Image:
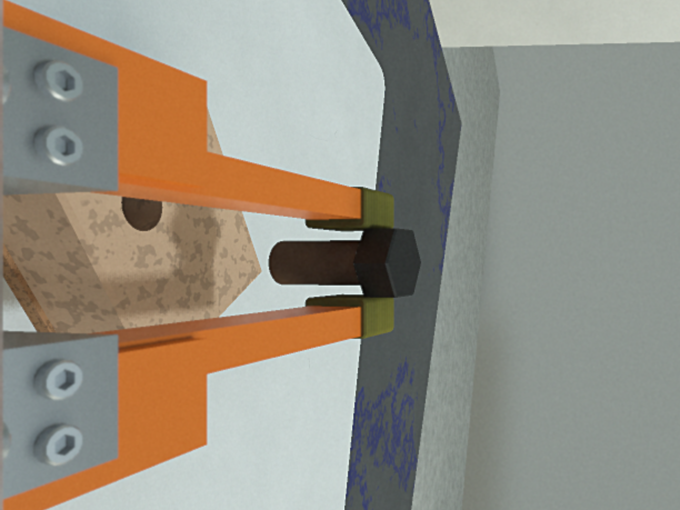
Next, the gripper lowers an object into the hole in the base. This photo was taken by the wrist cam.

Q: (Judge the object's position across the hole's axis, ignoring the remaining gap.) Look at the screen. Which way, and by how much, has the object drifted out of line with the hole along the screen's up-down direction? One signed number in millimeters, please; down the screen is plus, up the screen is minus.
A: +16 mm
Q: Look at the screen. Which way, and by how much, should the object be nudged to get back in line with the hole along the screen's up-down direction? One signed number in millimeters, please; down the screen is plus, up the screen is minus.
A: -16 mm
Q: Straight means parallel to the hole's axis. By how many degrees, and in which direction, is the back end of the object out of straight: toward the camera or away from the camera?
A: 8°, toward the camera
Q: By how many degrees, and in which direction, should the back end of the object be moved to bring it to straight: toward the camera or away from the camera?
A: 8°, away from the camera
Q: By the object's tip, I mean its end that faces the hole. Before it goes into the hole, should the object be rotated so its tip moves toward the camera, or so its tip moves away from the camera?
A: It should be rotated so its tip moves toward the camera.
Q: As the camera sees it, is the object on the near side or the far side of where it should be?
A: the far side
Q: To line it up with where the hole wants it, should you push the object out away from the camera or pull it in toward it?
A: Pull in
